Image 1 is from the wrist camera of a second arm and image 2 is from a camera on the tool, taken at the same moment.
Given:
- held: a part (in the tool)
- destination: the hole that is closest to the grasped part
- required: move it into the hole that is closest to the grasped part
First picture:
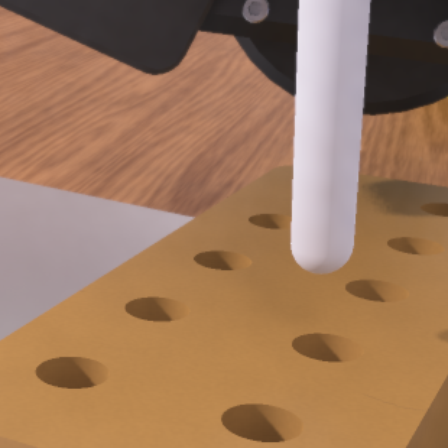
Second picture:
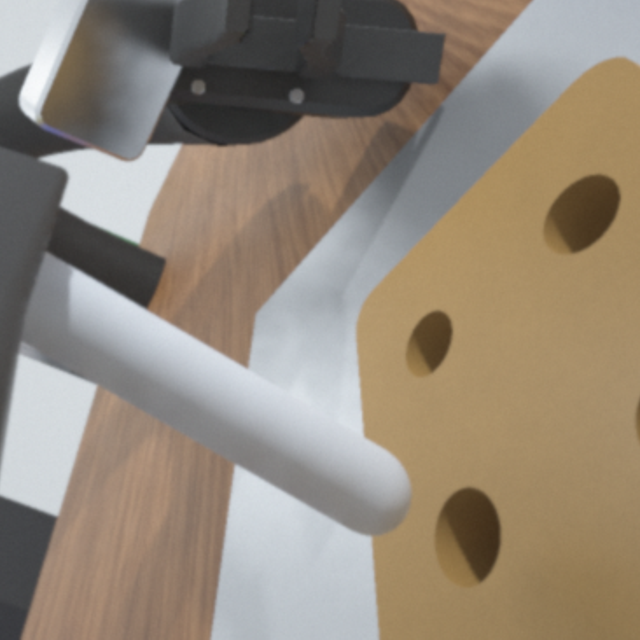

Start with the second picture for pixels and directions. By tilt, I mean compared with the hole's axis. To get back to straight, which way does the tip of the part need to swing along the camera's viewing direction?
Away from the camera
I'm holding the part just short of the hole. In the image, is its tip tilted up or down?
Down
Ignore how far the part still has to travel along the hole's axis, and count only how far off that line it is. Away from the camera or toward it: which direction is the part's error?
Toward the camera.
